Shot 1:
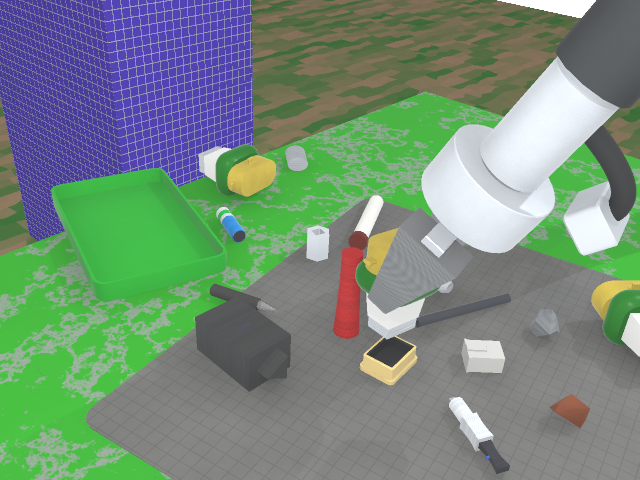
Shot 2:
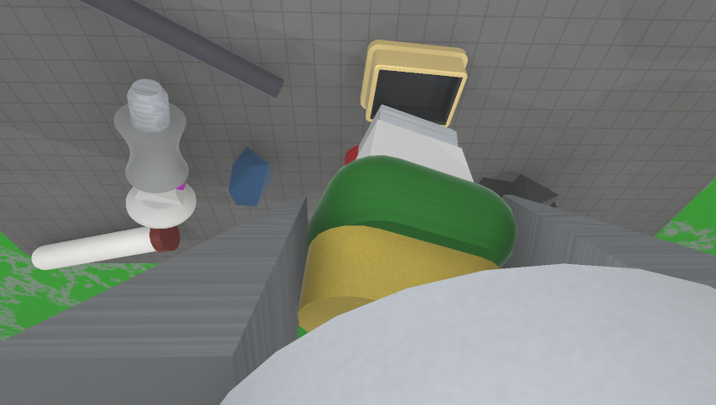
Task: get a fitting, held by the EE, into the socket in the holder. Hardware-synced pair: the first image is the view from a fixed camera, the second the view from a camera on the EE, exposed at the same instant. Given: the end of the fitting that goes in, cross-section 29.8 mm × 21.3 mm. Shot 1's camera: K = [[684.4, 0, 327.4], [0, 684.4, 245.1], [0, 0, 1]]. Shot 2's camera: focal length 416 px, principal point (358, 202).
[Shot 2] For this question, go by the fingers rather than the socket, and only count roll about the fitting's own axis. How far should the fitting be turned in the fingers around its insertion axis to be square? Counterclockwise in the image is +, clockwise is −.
20°

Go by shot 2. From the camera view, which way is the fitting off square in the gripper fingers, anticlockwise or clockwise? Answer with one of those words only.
clockwise

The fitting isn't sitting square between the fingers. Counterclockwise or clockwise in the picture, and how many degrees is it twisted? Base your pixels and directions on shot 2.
Clockwise, 20°

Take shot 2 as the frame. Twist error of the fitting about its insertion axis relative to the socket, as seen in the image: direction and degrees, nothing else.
clockwise 14°

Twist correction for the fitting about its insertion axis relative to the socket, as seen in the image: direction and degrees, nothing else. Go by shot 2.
counterclockwise 14°

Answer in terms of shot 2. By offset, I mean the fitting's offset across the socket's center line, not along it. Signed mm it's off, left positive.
5.2 mm

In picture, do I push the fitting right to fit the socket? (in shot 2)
Yes

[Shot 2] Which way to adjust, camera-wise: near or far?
Near.

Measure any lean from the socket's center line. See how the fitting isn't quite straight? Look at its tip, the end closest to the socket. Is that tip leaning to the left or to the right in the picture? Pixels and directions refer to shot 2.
Right
